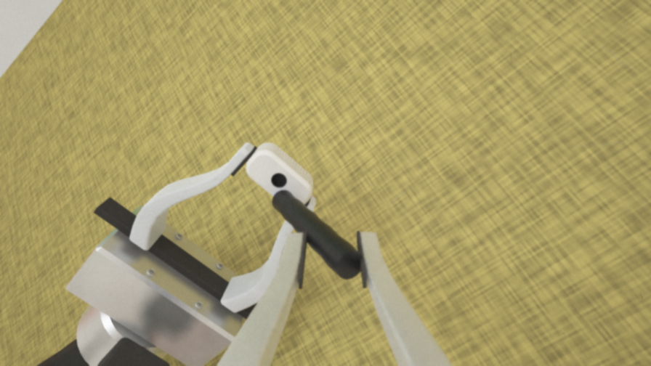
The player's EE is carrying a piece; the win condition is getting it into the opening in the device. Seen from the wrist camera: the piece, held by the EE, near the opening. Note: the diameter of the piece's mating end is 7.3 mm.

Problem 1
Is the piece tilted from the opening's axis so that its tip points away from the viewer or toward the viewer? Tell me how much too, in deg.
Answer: away, 12°
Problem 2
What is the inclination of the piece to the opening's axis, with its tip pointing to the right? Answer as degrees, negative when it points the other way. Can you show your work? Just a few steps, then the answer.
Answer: Tip at (279, 197)
50 mm back along its center line: (319, 235)
If it were straight, that would be at (263, 248)
The difference has a component of 49.3 px to the right
At about 2.53 px/mm, that's 49.3 / 2.53 = 19.5 mm
Its rear end leans asin(19.5 / 50) = 23° that way, so its tip points to the left
=> -23
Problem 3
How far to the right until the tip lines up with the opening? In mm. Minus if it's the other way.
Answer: -2.7
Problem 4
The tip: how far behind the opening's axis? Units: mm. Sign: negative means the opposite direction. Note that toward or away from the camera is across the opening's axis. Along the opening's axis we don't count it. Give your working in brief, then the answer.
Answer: Tip at (279, 197), opening at (279, 180)
Gap along the axis ≈ 1.5 mm
Pushed straight in, it lands at (279, 196)
Its miss has a component of 14.6 px away from the viewer
Scale that way ≈ 1.79 px/mm
Offset = 14.6 / 1.79 = 8.2 mm
=> 8.2
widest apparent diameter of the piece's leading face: 12 px
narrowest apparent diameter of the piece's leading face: 11 px
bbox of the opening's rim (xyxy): [270, 172, 287, 187]
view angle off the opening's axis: 22°
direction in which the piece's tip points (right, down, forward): [-0.43, -0.27, 0.86]
